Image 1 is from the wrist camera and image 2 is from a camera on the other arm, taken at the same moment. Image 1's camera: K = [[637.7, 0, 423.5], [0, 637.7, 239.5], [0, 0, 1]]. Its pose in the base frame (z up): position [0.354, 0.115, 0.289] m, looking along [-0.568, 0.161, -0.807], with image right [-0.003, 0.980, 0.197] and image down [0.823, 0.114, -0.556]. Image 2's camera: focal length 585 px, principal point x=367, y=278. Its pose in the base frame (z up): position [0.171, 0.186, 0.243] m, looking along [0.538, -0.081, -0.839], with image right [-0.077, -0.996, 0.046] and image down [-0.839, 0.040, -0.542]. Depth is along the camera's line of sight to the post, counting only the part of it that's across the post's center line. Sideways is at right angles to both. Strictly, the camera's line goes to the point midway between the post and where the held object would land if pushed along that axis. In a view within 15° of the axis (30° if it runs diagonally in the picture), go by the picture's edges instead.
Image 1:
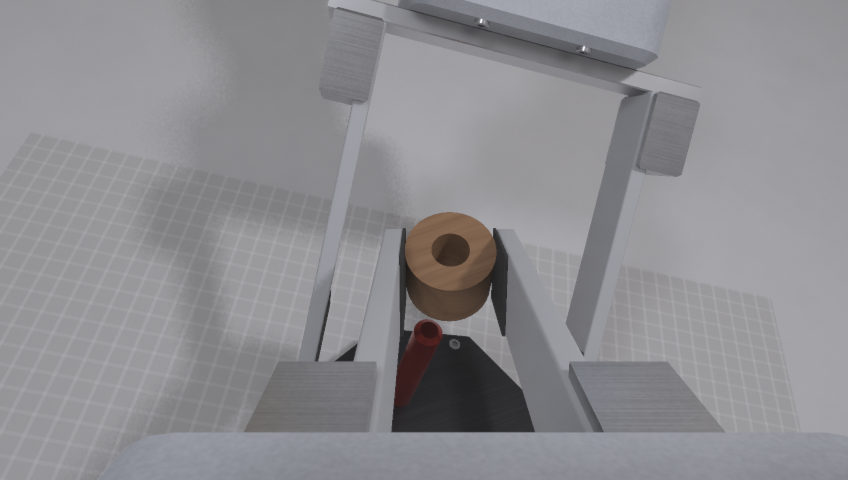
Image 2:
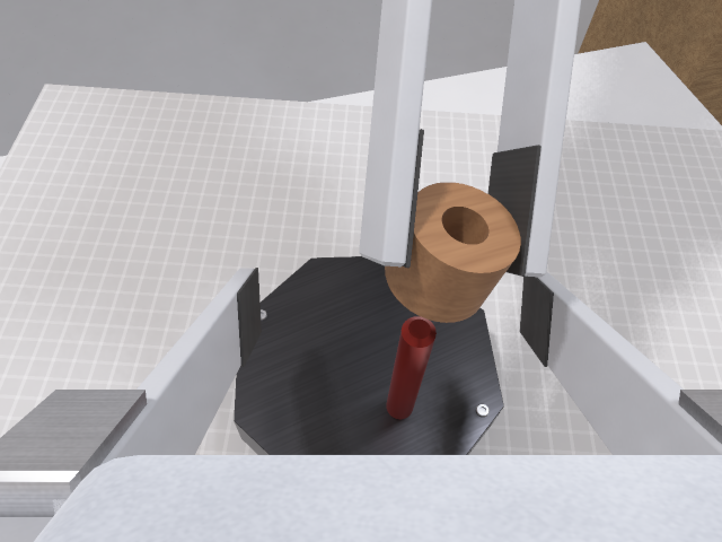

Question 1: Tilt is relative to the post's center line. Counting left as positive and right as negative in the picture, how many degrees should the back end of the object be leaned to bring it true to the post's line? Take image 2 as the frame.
10°
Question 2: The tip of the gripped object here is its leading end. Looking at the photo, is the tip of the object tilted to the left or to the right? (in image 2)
To the left.
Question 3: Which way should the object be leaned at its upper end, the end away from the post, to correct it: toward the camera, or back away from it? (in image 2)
Toward the camera
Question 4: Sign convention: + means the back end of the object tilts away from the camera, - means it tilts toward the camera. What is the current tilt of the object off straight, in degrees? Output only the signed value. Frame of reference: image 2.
+6
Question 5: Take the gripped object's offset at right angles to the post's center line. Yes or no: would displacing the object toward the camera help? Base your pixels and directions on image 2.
No
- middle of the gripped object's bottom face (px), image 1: x=448, y=283
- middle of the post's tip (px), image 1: x=429, y=330
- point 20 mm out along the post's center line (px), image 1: x=441, y=303
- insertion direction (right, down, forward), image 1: [-0.20, 0.56, 0.81]
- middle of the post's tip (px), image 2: x=419, y=328
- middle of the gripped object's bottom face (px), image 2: x=435, y=278
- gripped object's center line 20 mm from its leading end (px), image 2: x=464, y=227
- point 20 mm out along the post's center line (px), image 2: x=428, y=294
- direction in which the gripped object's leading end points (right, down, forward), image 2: [-0.24, 0.58, 0.78]
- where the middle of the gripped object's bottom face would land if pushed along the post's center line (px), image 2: x=420, y=333
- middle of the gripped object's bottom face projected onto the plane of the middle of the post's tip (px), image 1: x=428, y=326
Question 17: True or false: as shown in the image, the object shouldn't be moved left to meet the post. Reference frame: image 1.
True
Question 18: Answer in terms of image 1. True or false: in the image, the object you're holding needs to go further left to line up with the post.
False
